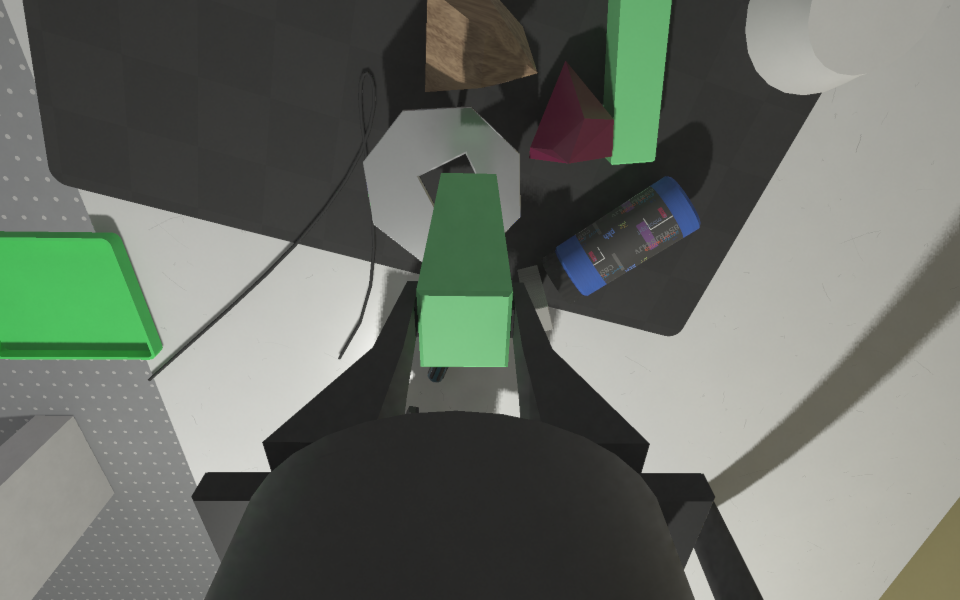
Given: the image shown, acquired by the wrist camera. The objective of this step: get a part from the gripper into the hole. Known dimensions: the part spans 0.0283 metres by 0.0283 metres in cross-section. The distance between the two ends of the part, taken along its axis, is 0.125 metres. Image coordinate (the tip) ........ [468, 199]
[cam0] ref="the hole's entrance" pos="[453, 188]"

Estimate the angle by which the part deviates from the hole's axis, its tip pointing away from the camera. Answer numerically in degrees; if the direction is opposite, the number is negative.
-1
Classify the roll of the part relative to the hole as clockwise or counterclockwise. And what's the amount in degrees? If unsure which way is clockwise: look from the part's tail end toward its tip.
Clockwise, 27°
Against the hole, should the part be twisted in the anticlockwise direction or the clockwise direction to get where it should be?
anticlockwise
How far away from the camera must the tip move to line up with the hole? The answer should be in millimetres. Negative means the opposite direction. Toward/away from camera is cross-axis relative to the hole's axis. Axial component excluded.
6.8
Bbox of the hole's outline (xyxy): [418, 153, 487, 221]
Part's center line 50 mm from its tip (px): [467, 236]
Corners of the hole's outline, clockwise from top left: [418, 176], [465, 153], [487, 200], [443, 221]
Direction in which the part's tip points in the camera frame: [-0.02, -0.52, 0.85]
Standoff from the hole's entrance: 40.3 mm
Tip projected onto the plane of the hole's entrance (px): [469, 179]
